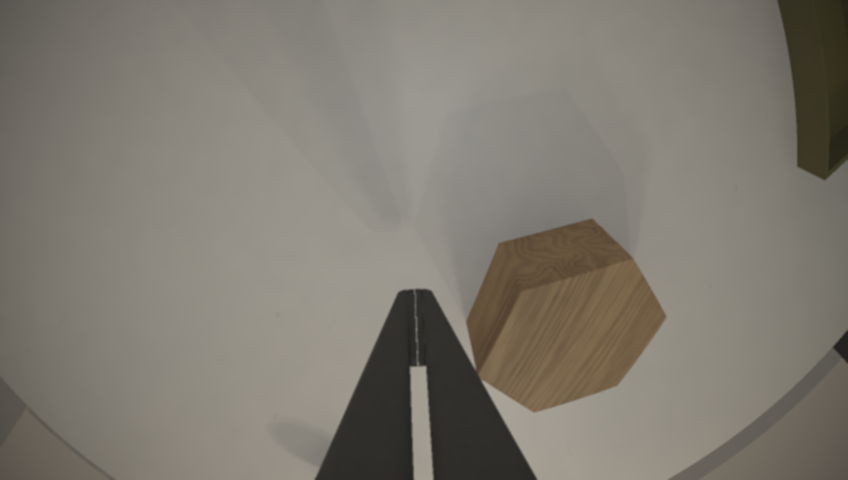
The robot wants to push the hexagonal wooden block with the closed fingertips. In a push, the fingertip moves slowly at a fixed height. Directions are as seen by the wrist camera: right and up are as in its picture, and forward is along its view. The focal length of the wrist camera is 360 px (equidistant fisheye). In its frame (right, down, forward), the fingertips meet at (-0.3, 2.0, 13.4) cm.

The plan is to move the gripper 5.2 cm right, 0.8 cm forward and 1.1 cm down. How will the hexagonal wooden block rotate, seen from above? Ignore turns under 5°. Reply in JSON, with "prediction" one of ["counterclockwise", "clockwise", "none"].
{"prediction": "none"}

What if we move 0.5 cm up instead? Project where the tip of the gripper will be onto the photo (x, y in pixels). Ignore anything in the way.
(414, 278)

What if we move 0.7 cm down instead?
(415, 311)

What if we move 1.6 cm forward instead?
(415, 287)
